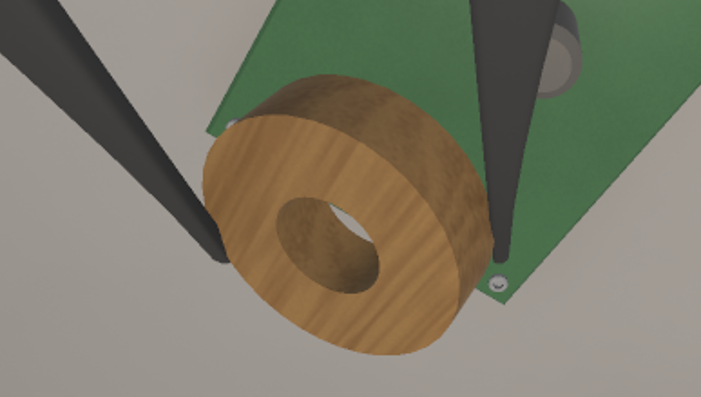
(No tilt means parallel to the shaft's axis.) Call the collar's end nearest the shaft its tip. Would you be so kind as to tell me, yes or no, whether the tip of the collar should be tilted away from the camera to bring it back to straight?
Yes
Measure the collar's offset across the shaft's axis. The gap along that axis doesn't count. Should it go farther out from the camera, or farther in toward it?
Farther in toward the camera, 27.9 mm.
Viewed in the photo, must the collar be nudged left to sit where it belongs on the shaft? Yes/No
No
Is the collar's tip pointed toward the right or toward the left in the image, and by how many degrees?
Toward the right, 19.4°
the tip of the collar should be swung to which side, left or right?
left
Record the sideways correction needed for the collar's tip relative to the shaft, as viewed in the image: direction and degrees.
Left, 19.4°
